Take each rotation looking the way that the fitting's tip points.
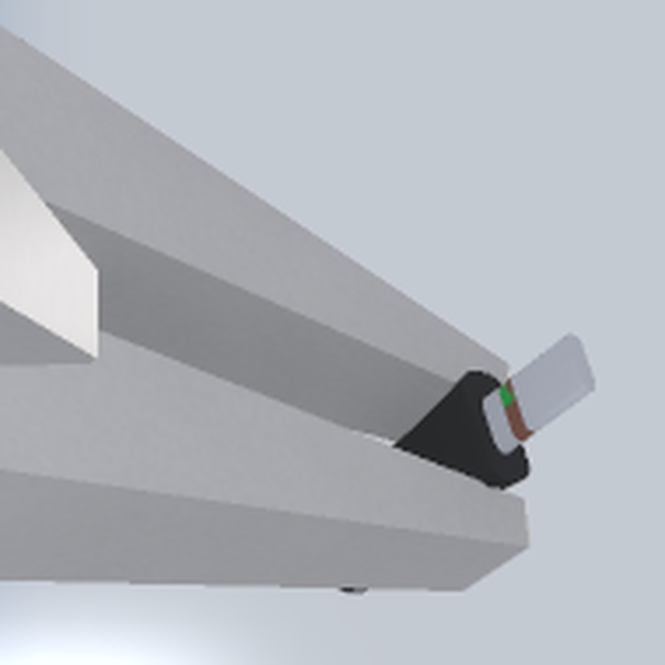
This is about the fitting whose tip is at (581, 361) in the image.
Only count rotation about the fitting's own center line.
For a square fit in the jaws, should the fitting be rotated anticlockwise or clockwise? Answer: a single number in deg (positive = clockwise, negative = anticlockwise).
-16

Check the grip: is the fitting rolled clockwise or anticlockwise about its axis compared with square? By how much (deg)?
Clockwise, 16°
